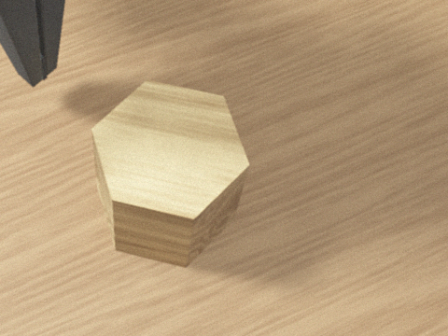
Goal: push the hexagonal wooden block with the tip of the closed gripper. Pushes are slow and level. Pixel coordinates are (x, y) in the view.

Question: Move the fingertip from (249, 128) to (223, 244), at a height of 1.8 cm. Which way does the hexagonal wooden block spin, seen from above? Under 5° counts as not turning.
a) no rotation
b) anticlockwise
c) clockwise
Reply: c
